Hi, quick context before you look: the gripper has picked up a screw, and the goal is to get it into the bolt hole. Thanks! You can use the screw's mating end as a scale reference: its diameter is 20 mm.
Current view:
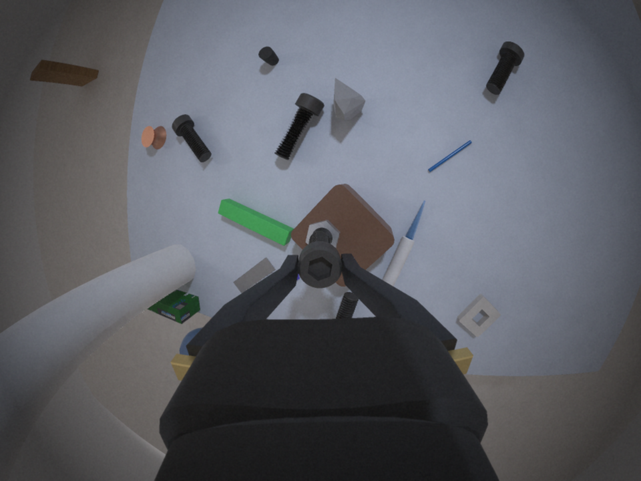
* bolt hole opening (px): (322, 237)
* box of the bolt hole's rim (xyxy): [311, 227, 332, 248]
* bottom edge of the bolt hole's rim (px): (322, 248)
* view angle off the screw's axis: 14.4 degrees
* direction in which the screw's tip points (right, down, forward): [-0.01, -0.25, 0.97]
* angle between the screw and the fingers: 0.0 degrees
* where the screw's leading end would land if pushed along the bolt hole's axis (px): (320, 238)
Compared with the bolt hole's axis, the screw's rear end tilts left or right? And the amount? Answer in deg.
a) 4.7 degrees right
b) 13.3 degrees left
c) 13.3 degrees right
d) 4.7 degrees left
c
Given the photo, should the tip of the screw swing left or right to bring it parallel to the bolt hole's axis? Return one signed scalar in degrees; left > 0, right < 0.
-13.3
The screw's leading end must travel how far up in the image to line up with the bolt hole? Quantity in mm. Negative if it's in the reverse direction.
1
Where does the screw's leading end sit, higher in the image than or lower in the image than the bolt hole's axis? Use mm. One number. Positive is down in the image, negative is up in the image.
1
